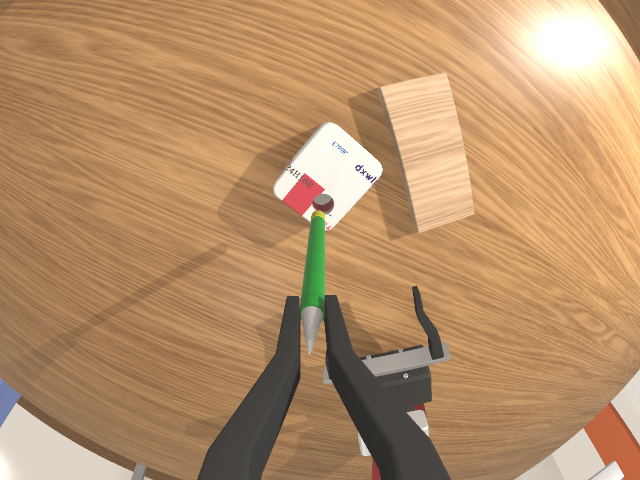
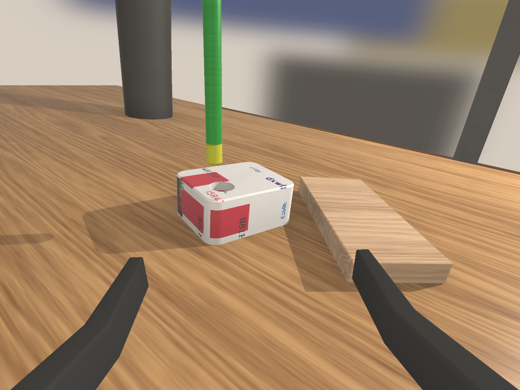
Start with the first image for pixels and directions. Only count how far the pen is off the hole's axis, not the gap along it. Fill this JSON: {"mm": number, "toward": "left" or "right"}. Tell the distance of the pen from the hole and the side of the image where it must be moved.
{"mm": 4.2, "toward": "right"}

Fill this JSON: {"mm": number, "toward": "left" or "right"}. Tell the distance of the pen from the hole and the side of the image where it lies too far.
{"mm": 4.2, "toward": "left"}

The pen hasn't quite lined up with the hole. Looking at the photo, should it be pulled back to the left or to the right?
It should be pulled back to the right.

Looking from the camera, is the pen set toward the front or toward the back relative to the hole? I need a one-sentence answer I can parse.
It is set toward the back.

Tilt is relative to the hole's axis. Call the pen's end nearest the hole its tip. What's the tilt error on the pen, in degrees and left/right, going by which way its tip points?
3° right
